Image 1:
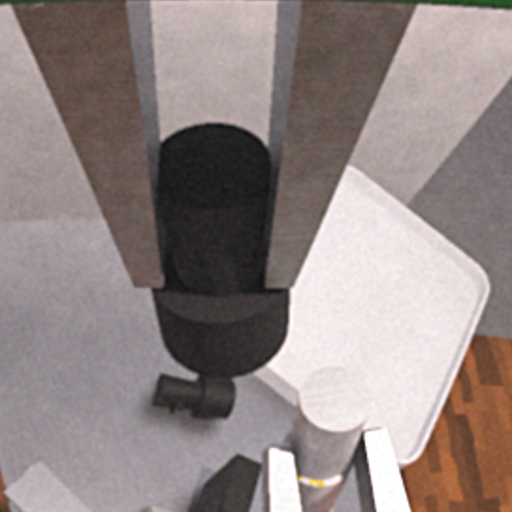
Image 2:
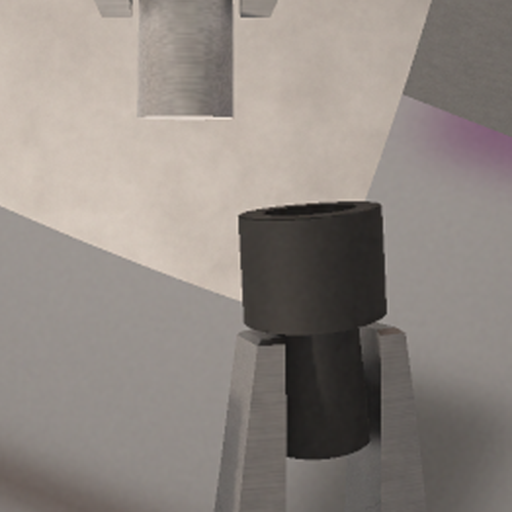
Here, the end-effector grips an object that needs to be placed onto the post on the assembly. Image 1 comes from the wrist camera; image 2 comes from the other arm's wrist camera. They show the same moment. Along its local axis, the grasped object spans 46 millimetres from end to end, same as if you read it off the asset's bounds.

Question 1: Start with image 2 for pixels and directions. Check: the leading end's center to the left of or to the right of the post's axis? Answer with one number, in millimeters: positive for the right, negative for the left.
21.8
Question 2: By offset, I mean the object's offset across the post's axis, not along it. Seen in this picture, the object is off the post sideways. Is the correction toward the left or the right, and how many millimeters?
Toward the left, 21.8 mm
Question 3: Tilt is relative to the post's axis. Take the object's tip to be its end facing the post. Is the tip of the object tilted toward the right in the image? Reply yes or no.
no
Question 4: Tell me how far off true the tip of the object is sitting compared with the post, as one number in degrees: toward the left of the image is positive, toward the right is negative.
4°
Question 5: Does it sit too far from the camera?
Yes.
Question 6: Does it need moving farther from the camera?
No.
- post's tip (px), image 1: [336, 397]
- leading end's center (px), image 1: [224, 322]
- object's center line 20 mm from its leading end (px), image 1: [219, 263]
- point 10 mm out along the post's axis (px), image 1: [342, 375]
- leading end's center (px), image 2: [309, 209]
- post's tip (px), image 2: [185, 118]
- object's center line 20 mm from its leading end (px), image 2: [315, 314]
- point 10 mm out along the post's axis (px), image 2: [184, 177]
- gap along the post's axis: 16.7 mm
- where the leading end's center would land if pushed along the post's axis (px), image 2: [309, 119]
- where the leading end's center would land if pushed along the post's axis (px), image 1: [223, 363]
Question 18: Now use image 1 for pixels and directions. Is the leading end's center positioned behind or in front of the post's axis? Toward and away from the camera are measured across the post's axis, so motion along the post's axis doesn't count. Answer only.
behind
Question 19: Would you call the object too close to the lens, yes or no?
No
